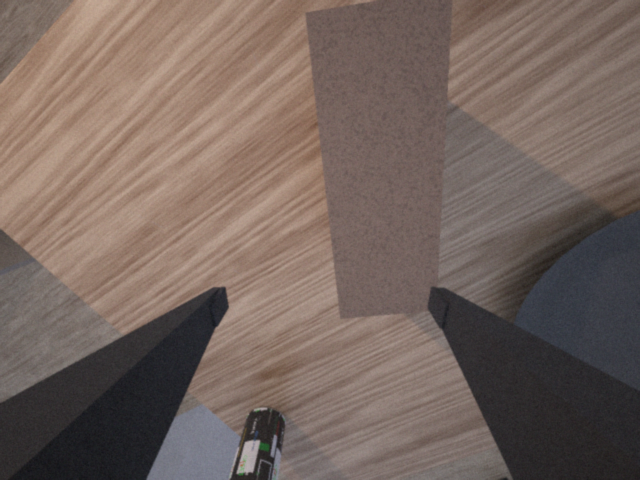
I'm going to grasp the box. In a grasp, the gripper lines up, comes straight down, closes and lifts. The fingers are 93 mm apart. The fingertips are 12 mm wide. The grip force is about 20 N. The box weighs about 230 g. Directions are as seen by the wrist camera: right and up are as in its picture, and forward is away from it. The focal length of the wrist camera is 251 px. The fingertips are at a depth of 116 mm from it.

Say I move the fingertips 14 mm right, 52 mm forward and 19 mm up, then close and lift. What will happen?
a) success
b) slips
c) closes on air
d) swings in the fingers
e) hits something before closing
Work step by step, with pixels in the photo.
Open fingertips: [277, 251] and [416, 250]
Their height above the table: 74 mm
Way in: a finger hits the box at [432, 259].
Answer: e

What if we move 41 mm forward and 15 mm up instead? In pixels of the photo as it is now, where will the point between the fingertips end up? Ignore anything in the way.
[325, 257]

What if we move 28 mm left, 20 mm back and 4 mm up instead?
[254, 297]
